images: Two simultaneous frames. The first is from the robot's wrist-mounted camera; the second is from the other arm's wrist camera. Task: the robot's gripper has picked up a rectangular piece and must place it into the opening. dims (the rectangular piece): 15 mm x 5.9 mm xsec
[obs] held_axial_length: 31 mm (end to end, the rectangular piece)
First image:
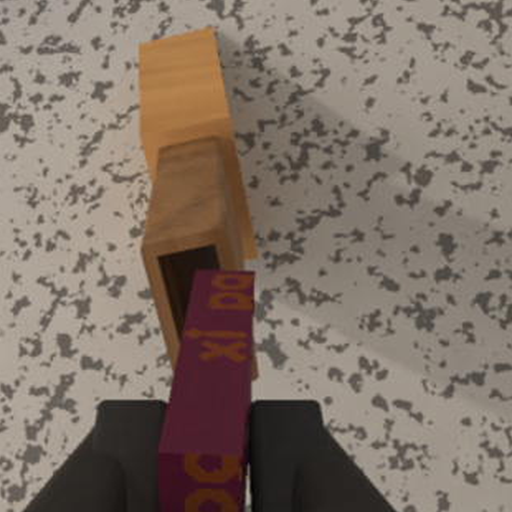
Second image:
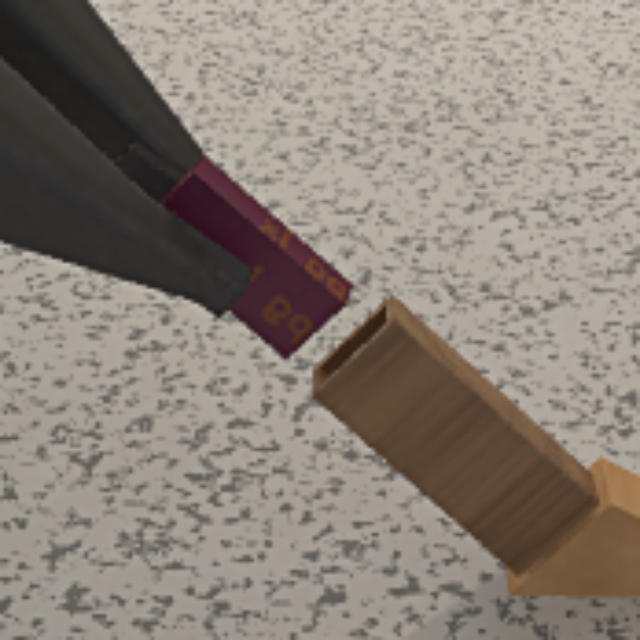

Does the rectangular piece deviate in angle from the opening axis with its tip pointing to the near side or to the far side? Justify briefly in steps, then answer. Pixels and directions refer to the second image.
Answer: If it were straight, the rectangular piece would be seen about 72° from end-on
It's seen about 78° from end-on
Its tail end leans 78 - 72 = 6° to the far side, so its tip points to the near side
Answer: near side
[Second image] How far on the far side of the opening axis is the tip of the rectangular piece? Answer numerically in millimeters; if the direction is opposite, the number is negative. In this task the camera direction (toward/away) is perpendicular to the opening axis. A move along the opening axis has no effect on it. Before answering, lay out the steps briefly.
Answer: The second image: tip at (320, 323), opening at (352, 345)
The first image: tip at (224, 337), opening at (201, 315)
Let g be the gap along the axis, d the offset away from the second image's camera, and s the offset downward in the second image
s ≈ 0.8 mm
In the second image it looks 6.1 mm out along the axis: 0.95 g + 0.33 d = 6.1
In the first image it looks 2.4 mm across the axis (right is positive): -0.84 d + 0.55 s = 2.4
Solving: g = 7.2 mm, d = -2.3 mm
Answer: -2.3
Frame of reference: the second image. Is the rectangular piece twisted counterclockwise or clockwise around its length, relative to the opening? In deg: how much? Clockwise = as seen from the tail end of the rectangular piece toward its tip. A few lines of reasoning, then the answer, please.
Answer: Across its tip, its midline runs from (290, 350) to (350, 295)
Matched to the opening, that would run from (288, 355) to (351, 290)
So it's rolled about 12° clockwise
Answer: 12 deg clockwise
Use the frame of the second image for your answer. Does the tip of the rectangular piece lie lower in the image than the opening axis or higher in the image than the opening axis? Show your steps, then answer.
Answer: Tip at (320, 323), opening at (352, 345)
Gap along the axis ≈ 7.3 mm
Pushed straight in, it lands at (353, 352)
Its miss has a component of 5.2 px toward the bottom of the picture
Scale that way ≈ 6.41 px/mm
Offset = 5.2 / 6.41 = 0.8 mm
Answer: lower
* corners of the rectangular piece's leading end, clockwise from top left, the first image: (195, 269), (254, 271), (251, 399), (197, 397)
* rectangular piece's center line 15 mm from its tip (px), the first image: (215, 416)
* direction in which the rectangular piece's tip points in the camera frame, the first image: [0.07, -0.51, 0.86]
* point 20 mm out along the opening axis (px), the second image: (261, 264)
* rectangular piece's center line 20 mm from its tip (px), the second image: (225, 240)
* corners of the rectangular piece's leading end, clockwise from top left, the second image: (294, 340), (354, 285), (346, 305), (285, 361)
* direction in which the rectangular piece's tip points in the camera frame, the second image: [0.74, 0.67, 0.11]
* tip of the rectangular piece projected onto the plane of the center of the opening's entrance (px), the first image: (223, 310)
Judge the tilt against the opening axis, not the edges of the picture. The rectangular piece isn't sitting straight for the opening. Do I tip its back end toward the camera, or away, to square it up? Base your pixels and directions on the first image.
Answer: Toward
